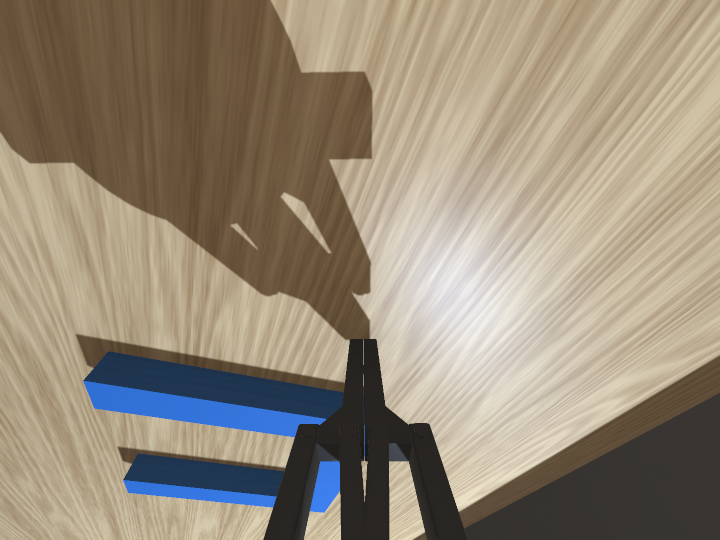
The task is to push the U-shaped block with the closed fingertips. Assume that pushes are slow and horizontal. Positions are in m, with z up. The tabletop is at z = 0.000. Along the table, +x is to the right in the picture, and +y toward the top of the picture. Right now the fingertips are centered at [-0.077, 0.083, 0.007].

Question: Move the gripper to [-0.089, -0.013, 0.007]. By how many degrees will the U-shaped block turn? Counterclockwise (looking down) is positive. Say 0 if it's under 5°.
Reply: -16

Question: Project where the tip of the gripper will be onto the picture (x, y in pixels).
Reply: [345, 441]

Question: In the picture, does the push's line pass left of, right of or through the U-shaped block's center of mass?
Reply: Right of it

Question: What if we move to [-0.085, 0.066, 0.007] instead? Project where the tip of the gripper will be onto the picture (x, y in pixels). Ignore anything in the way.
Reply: [348, 370]

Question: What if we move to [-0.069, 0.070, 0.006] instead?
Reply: [378, 363]

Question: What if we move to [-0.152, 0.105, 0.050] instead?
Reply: [143, 407]
